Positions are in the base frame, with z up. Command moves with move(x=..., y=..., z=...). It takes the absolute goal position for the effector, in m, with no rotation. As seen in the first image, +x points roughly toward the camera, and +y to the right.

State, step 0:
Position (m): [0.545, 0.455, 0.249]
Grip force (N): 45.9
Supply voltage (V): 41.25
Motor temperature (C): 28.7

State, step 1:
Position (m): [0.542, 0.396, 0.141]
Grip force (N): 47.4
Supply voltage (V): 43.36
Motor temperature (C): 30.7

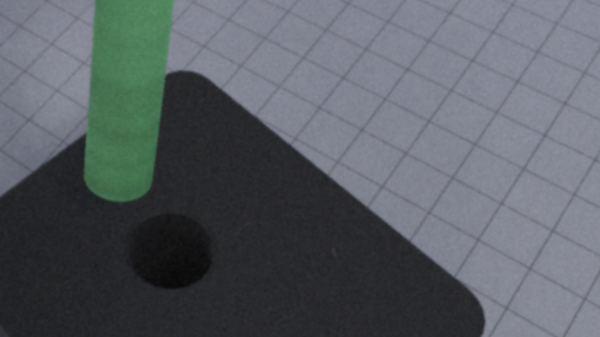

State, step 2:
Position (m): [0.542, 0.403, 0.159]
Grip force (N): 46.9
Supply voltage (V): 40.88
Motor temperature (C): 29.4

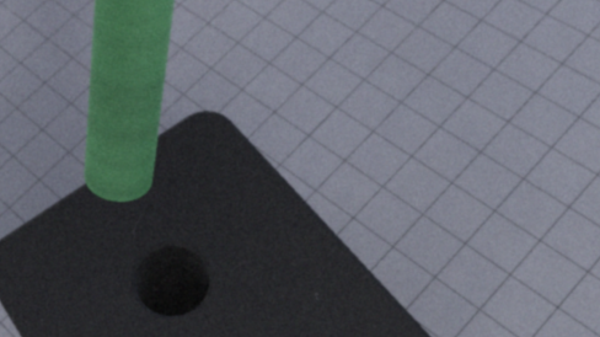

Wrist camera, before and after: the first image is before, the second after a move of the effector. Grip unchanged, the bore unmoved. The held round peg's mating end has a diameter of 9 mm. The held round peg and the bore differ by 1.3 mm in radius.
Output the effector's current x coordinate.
0.542

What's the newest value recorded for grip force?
46.9 N

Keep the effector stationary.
move(x=0.542, y=0.403, z=0.159)

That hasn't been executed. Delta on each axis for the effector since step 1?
[0.000, 0.007, 0.018]
